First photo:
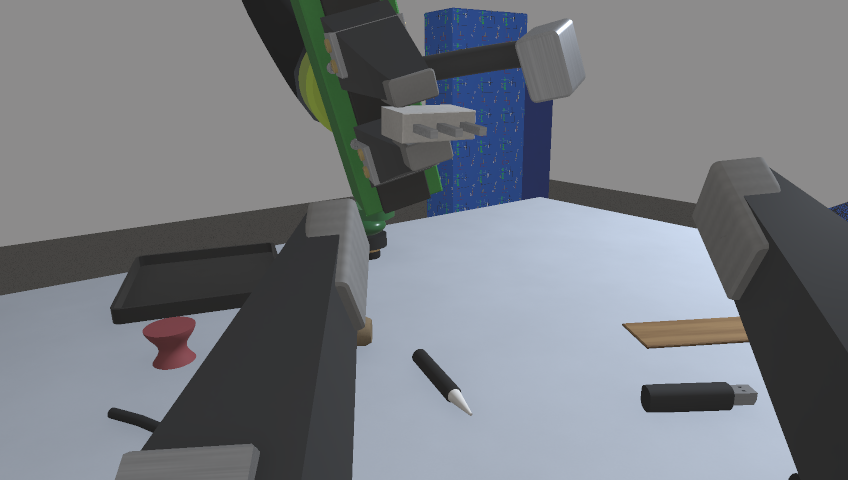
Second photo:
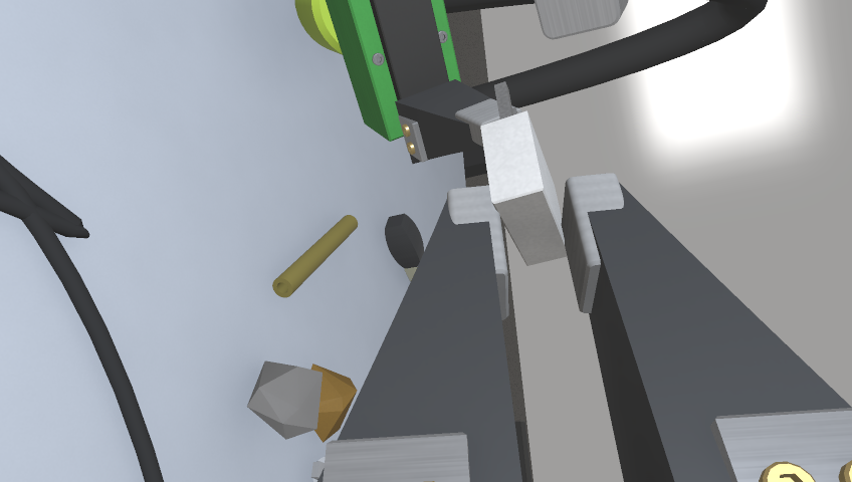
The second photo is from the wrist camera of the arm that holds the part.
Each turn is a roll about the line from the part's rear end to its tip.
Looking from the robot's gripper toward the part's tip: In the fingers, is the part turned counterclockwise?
Yes
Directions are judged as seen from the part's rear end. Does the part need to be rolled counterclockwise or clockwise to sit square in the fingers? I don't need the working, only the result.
Clockwise
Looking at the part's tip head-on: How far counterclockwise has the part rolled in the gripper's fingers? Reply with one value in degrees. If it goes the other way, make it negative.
-16
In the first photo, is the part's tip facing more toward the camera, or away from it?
Toward
